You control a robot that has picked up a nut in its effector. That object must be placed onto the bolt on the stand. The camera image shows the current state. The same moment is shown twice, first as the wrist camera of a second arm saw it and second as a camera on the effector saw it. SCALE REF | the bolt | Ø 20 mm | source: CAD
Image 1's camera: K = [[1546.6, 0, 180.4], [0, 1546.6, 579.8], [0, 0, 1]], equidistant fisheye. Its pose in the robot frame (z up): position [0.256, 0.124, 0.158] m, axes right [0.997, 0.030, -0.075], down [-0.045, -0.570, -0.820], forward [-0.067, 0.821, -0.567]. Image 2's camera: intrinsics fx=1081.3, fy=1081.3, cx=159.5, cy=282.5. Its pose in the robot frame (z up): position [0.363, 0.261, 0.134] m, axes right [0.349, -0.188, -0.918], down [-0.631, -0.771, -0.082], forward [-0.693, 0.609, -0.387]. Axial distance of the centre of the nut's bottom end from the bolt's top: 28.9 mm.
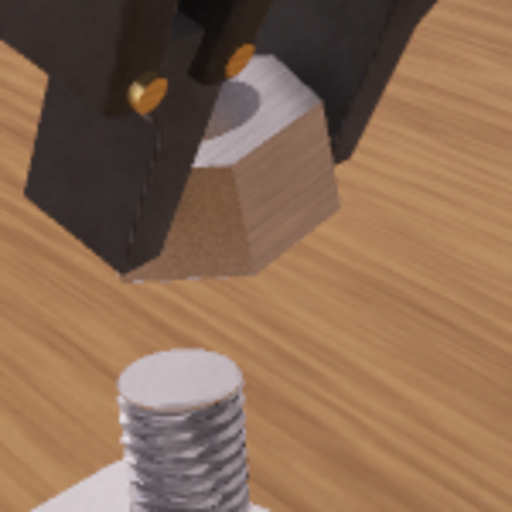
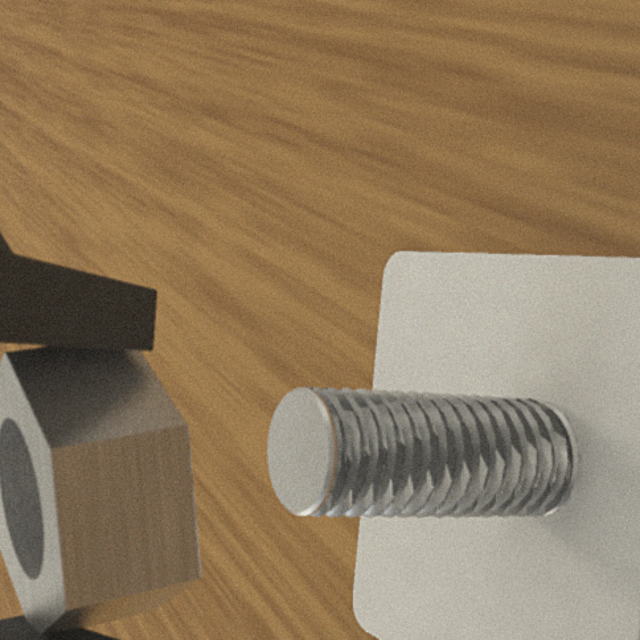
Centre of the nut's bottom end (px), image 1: (211, 218)
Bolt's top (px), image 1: (179, 375)
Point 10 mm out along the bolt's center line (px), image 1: (174, 316)
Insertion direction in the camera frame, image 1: [0.08, 0.82, 0.57]
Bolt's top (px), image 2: (296, 451)
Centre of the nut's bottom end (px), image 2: (145, 473)
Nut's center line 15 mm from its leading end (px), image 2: (34, 494)
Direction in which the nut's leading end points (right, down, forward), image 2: [0.92, -0.11, 0.38]
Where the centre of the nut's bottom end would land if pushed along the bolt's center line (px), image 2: (333, 476)
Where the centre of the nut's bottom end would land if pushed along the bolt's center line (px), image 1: (224, 398)

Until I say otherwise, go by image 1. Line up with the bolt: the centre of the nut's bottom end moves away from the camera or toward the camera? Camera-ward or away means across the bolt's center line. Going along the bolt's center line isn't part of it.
Away

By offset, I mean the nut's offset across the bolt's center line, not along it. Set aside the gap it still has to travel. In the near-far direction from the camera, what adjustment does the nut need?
Move it farther from the camera.

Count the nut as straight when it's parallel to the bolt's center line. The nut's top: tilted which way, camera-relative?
Toward the camera.

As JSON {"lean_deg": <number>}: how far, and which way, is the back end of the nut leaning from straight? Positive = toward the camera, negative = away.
{"lean_deg": 8}

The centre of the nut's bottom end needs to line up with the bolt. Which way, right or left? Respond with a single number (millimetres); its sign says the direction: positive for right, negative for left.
-7

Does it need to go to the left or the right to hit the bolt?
left

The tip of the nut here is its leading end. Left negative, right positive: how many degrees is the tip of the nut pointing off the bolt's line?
8°

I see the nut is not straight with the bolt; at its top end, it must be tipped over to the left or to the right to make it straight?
It must be tipped to the right.
